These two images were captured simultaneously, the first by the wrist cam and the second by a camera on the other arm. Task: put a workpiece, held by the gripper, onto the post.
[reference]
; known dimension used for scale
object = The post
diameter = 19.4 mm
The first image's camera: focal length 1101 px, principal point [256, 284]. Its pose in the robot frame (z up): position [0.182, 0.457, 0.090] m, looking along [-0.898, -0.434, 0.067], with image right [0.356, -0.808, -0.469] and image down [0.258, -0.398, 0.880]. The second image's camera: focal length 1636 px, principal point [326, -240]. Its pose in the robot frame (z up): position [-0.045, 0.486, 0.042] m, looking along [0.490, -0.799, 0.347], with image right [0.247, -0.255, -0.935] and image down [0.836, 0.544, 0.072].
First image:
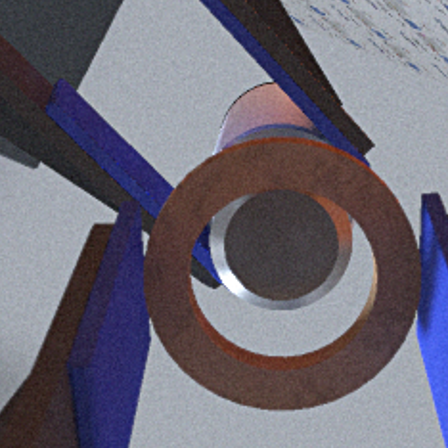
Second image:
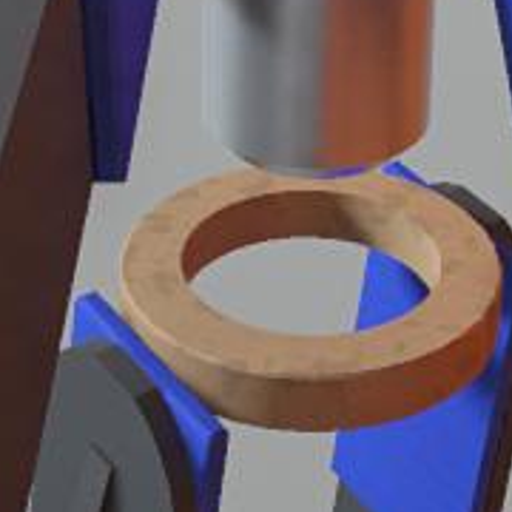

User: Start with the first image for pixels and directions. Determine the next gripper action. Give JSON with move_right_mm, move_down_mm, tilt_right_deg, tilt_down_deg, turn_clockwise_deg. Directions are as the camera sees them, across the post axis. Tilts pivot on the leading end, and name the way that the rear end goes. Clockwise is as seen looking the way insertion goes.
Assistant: {"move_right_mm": 0.0, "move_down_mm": -0.1, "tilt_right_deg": 0, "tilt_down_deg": 0, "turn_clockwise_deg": 0}
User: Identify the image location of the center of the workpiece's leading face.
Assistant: [281, 270]
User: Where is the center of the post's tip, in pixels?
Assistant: [281, 245]
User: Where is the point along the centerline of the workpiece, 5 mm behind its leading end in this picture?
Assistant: [282, 281]
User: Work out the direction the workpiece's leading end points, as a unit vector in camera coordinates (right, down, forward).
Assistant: [0.02, -0.28, 0.96]
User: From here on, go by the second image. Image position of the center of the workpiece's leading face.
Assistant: [310, 257]
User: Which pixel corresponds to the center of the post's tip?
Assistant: [315, 133]
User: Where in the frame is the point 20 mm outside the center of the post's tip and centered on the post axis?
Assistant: [310, 338]
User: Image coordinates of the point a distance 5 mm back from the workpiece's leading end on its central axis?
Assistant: [309, 307]
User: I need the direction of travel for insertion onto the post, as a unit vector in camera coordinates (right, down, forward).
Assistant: [0.03, -0.96, -0.26]
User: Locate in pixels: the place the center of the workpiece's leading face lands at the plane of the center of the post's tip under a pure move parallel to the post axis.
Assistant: [314, 132]
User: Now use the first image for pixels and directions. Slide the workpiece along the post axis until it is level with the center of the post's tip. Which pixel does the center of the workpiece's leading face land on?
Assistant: [281, 246]
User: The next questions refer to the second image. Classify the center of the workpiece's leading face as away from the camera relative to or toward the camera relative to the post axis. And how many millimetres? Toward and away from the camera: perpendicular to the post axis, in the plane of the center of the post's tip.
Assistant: 0.1 mm away
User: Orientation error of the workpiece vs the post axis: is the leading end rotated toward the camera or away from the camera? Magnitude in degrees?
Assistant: 0 degrees
